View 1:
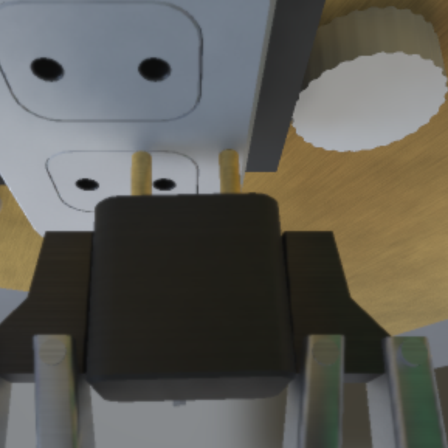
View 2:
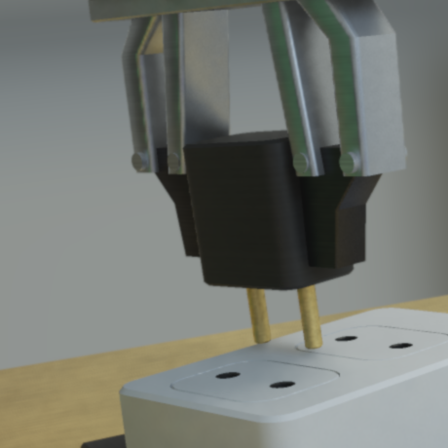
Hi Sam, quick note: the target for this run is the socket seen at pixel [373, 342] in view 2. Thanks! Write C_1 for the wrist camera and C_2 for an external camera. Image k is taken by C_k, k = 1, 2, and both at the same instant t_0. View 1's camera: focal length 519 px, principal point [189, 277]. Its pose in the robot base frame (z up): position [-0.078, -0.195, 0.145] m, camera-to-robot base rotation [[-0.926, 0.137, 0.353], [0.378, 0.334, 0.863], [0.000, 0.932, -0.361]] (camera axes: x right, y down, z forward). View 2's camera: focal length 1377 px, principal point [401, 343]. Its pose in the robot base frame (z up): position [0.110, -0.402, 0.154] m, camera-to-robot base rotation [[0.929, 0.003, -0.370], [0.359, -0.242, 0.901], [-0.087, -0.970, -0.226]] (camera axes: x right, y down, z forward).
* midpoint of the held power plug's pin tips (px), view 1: [185, 154]
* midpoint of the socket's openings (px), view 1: [125, 184]
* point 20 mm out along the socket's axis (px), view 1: [122, 259]
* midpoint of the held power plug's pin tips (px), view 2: [288, 344]
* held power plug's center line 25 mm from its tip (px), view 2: [273, 245]
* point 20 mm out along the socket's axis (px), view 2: [365, 262]
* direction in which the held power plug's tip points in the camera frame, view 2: [0.12, 0.97, 0.23]
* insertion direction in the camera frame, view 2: [0.09, 0.97, 0.23]
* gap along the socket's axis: 1.3 mm
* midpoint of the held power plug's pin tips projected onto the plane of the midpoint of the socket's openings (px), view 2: [288, 350]
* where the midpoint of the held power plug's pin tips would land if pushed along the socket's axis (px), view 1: [185, 149]

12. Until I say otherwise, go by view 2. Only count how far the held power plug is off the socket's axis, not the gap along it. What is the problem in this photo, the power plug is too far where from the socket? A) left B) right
A

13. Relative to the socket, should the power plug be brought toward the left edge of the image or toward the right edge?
It should be brought toward the right edge.

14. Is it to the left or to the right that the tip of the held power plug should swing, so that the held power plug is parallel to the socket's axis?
left

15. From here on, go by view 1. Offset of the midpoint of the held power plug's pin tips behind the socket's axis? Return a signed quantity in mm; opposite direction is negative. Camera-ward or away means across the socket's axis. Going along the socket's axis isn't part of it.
-16.0

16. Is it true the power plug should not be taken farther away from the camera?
No
